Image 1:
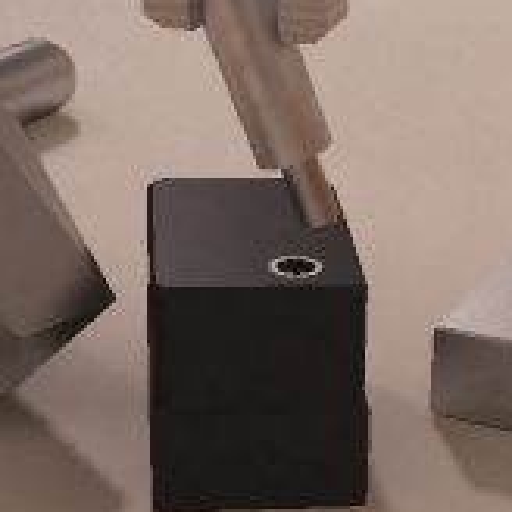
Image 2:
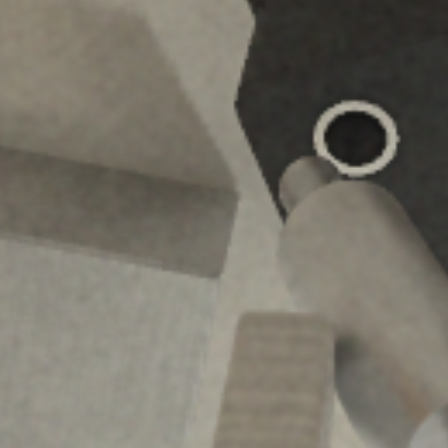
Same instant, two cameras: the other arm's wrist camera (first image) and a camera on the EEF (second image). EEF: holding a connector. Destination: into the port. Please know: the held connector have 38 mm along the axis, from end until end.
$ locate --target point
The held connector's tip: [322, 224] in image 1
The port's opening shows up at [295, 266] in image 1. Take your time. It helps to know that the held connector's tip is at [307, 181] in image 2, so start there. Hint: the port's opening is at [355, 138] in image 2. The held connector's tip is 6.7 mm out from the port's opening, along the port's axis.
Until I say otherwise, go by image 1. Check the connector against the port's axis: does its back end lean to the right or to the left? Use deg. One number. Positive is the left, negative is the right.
21
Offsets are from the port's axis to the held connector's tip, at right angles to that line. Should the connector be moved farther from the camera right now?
Yes
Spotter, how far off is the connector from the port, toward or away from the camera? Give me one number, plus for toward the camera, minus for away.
+0.8 mm
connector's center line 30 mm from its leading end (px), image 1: [244, 18]
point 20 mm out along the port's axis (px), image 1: [297, 128]
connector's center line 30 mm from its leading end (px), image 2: [418, 378]
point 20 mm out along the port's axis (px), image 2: [339, 277]
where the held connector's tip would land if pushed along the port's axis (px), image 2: [314, 138]
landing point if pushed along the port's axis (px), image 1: [321, 269]
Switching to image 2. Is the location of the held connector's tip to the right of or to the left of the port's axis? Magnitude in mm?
left, 3.7 mm
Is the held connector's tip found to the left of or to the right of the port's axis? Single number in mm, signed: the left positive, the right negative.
3.7
